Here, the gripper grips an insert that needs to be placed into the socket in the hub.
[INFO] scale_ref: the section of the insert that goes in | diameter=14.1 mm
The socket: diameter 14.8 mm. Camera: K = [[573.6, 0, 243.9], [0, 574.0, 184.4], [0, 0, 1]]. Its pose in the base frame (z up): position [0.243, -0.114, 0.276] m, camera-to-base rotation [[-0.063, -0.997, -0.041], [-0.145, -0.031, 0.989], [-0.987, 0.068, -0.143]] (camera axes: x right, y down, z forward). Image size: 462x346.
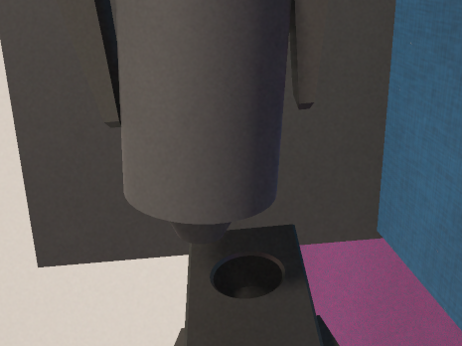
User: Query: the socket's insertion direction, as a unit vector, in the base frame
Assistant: [-0.89, 0.44, -0.08]
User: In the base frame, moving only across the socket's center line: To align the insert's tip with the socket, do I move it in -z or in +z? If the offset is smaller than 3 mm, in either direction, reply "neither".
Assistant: -z
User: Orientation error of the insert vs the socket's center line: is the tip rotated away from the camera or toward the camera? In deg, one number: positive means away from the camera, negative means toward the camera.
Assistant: -4
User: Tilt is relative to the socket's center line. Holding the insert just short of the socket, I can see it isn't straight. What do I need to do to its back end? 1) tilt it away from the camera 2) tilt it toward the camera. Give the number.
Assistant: 2
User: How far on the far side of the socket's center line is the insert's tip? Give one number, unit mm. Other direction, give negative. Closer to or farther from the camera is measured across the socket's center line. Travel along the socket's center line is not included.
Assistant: -3.1
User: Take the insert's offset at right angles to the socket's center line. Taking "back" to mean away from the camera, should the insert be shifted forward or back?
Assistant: back
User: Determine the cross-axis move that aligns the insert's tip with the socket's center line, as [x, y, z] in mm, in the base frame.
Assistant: [1.8, 2.0, -8.8]
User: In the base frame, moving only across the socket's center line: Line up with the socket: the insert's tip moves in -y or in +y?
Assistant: +y
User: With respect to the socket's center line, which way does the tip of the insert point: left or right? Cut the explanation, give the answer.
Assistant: Left
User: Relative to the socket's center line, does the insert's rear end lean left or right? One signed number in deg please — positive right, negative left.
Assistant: 7
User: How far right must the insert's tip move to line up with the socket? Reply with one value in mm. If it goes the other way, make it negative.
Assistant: 8.6
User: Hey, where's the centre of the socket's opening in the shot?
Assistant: (247, 273)
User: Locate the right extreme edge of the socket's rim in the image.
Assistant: (281, 269)
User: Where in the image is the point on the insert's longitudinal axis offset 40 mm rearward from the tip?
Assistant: (203, 22)
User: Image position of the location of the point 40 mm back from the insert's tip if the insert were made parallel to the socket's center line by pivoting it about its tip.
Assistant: (173, 27)
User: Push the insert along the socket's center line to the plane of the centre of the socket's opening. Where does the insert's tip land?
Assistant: (207, 287)
